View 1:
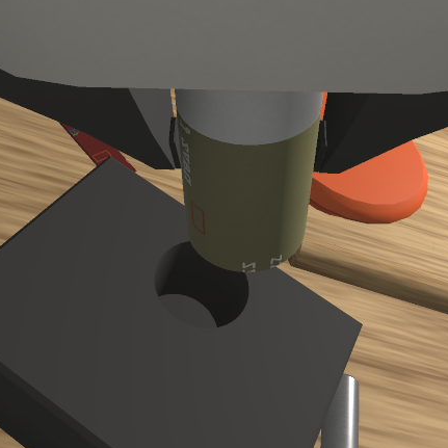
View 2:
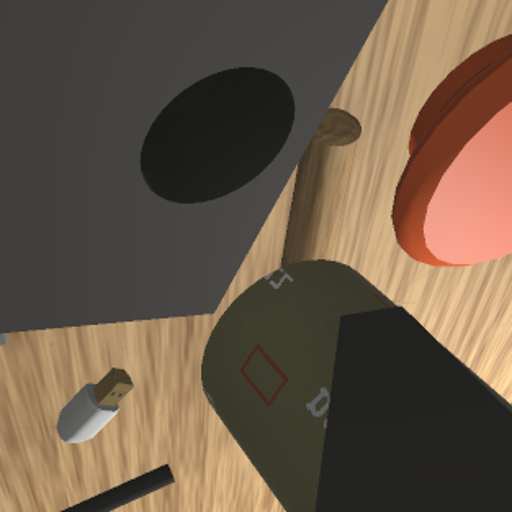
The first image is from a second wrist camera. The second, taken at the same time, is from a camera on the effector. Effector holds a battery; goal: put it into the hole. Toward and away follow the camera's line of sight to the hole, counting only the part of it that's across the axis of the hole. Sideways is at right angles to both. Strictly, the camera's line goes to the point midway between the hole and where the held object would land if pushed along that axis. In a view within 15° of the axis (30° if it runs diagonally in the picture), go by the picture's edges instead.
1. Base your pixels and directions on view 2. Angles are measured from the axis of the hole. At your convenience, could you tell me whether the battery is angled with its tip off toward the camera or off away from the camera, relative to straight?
Away
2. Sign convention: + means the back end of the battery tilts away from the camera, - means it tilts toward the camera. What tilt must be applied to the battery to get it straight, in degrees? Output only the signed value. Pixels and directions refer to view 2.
+15
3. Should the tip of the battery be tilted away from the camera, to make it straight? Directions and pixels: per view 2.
No
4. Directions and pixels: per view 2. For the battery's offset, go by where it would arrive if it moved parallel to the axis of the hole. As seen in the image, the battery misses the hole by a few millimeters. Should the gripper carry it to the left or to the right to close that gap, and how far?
To the right, 10 mm
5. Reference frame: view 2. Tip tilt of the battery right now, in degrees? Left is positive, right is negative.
+8°
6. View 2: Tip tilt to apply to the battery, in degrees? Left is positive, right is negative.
-8°
